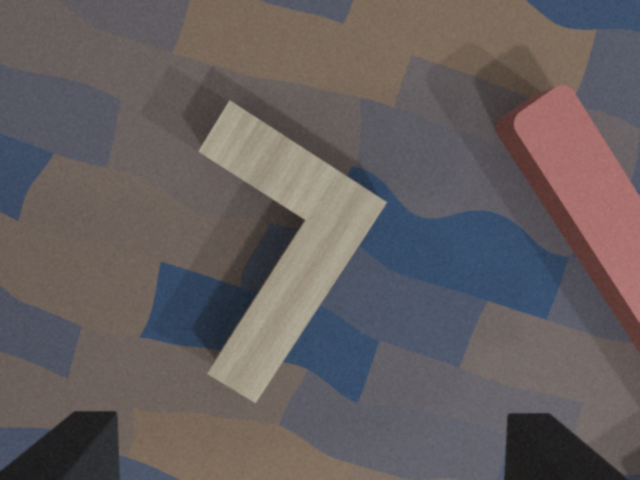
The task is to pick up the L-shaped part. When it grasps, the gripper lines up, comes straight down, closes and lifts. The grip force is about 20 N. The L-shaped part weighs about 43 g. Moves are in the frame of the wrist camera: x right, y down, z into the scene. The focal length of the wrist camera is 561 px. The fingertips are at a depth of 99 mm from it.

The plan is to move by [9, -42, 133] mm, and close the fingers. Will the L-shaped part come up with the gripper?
No.

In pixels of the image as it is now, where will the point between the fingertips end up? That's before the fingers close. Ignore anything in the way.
[338, 238]

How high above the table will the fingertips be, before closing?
23 mm
